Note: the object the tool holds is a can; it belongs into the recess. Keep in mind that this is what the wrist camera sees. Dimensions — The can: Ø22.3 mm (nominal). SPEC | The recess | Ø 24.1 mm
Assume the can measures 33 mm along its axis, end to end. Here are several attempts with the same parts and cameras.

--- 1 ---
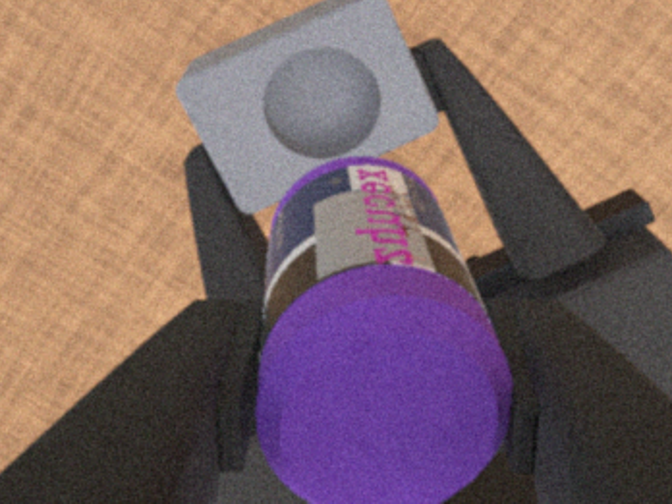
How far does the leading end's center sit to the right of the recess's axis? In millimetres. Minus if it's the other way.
2.6

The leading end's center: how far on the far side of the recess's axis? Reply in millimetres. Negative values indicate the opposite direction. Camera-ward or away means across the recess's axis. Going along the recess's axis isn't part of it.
-0.1
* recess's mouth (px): [322, 104]
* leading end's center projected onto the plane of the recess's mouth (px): [335, 102]

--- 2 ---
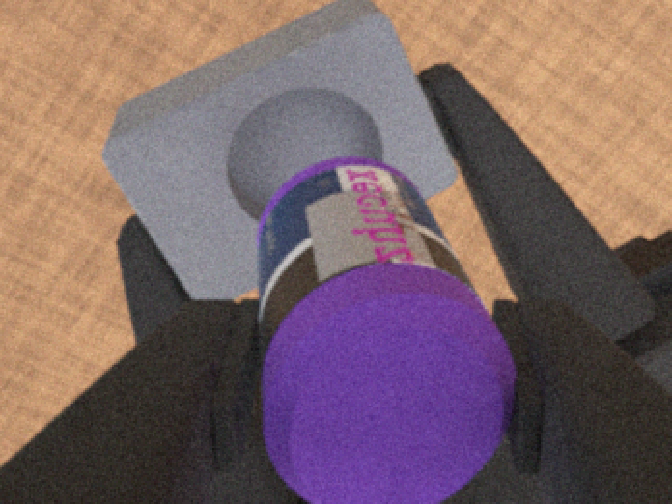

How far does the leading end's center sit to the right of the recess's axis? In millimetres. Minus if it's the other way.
2.0

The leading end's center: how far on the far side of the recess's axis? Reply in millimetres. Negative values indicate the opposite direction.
2.5
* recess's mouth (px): [307, 162]
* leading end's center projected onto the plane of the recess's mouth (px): [323, 172]

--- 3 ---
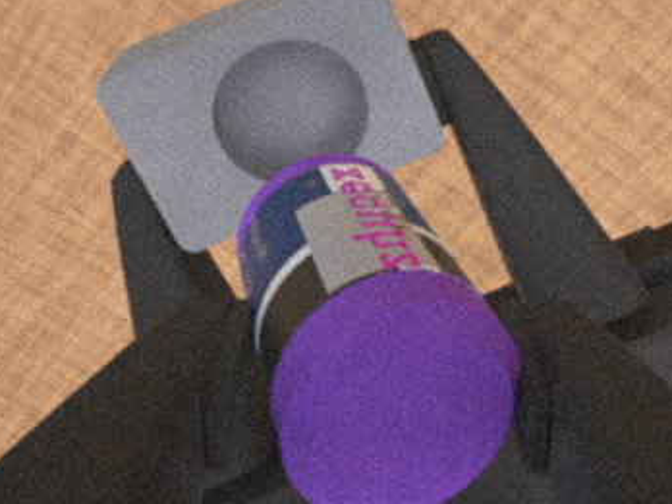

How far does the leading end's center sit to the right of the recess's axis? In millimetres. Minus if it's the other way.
3.6

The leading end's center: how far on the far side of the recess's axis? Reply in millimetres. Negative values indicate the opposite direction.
7.2
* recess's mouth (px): [291, 114]
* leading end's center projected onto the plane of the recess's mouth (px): [316, 155]

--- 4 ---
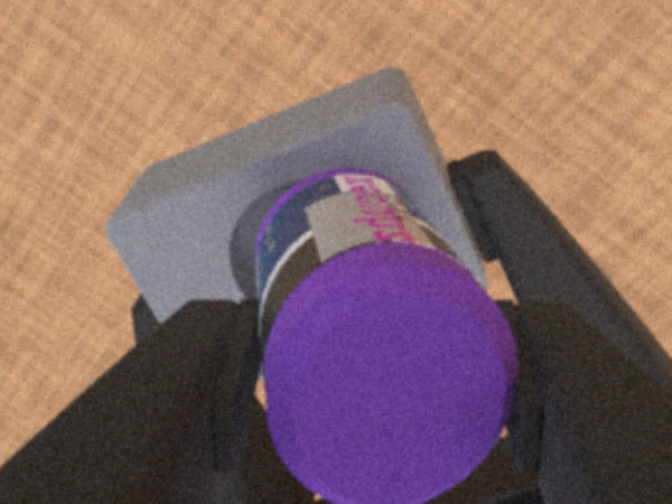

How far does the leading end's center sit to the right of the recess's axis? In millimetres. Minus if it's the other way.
3.3

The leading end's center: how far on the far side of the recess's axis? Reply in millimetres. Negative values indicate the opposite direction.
-5.3
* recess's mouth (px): [315, 257]
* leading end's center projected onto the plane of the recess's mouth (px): [343, 226]

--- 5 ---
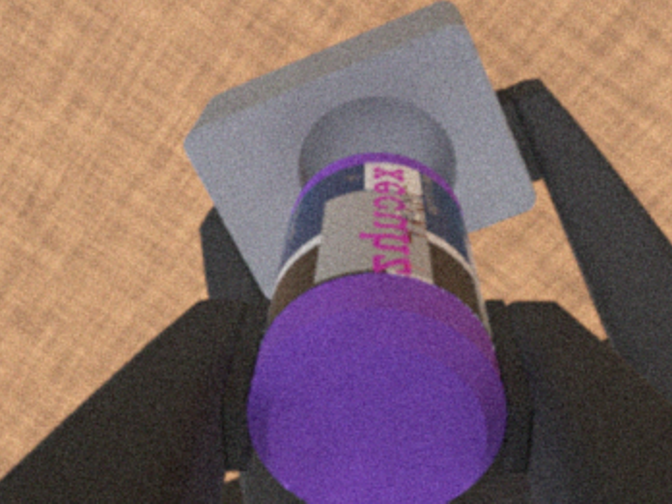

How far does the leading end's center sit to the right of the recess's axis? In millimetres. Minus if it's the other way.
0.0

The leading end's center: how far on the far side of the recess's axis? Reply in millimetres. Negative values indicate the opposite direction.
0.0
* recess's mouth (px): [377, 170]
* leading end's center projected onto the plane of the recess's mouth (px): [377, 170]
